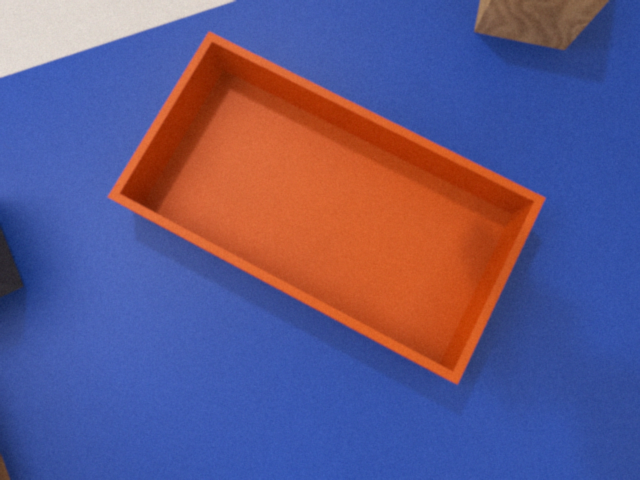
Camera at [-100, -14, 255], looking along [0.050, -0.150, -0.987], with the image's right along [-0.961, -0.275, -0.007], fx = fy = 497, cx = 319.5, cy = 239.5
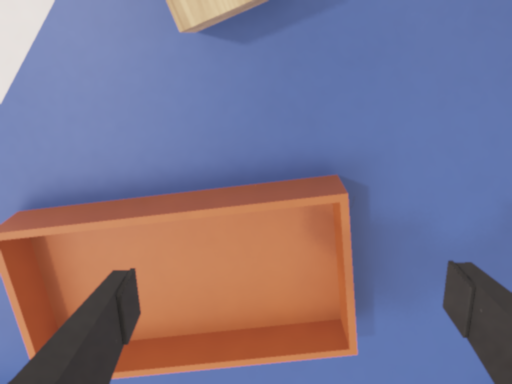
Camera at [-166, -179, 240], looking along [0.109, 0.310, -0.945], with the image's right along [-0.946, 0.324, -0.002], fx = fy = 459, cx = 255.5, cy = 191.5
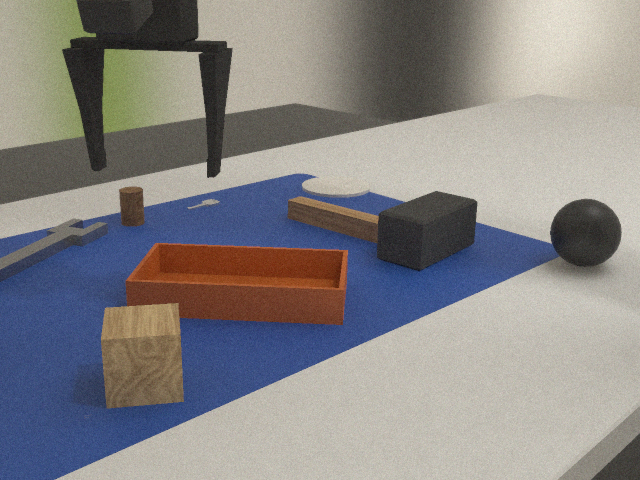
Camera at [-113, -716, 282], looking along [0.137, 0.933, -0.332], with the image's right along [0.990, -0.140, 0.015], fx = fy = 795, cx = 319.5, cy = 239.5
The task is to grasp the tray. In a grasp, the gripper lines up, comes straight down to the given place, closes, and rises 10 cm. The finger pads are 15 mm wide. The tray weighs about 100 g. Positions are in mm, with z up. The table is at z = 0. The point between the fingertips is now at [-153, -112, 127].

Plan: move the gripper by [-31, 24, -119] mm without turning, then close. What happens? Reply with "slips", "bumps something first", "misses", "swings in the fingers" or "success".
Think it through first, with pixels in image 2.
Open fingertips: [264, 193] and [425, 189]
Their height above the table: 8 mm
Way in: a finger hits the tray at [264, 210].
Answer: bumps something first

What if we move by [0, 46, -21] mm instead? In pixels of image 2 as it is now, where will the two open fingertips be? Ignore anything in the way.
[204, 366] and [447, 361]
